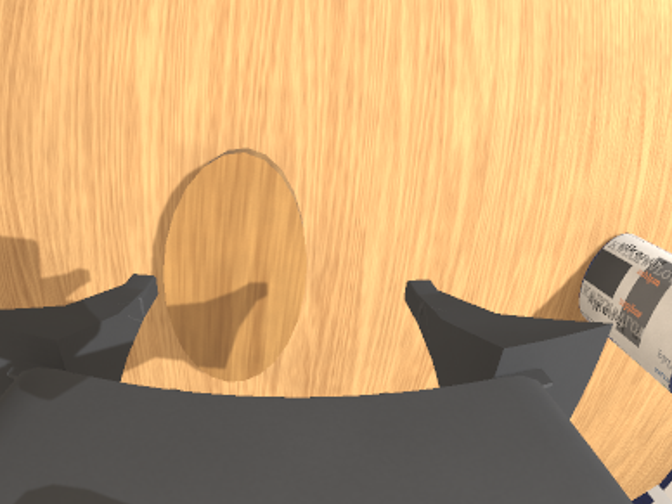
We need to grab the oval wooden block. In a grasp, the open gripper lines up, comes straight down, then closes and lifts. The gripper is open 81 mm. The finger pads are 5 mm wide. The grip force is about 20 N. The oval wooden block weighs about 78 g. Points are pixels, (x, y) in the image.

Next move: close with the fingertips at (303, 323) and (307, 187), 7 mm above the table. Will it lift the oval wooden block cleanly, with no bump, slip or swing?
No
